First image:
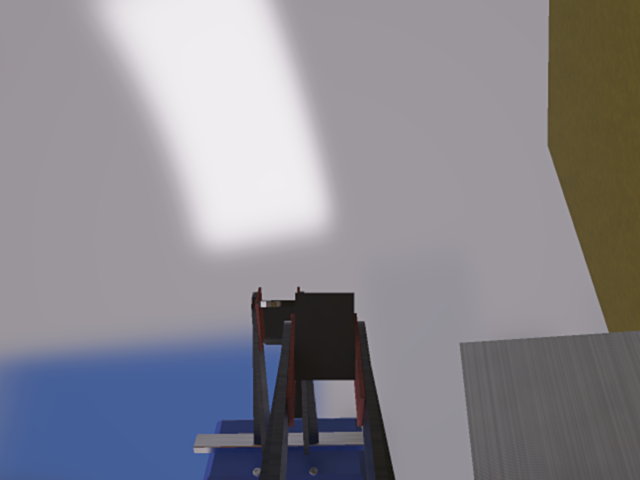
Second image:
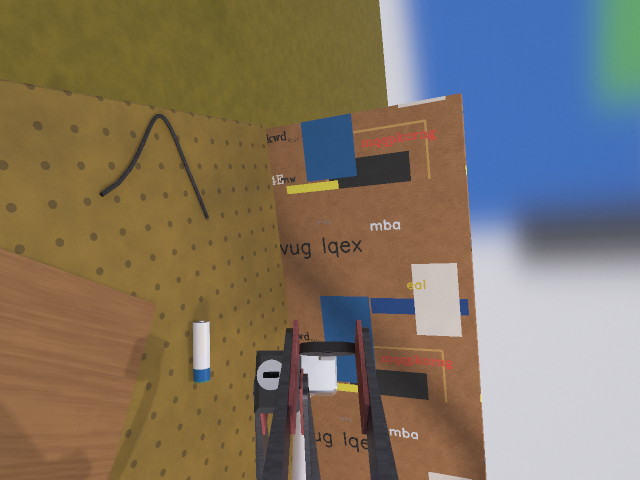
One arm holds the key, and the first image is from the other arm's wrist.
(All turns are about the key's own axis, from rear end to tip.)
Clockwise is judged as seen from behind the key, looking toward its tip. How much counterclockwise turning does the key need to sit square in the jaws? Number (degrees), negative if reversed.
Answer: 0
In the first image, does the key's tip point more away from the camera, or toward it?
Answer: Toward
